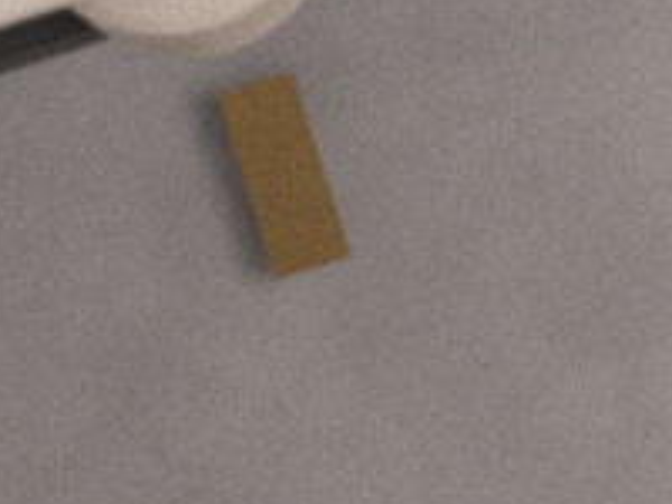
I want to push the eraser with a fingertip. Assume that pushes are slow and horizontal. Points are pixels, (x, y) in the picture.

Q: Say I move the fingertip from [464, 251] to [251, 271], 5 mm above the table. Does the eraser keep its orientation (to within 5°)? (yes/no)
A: no
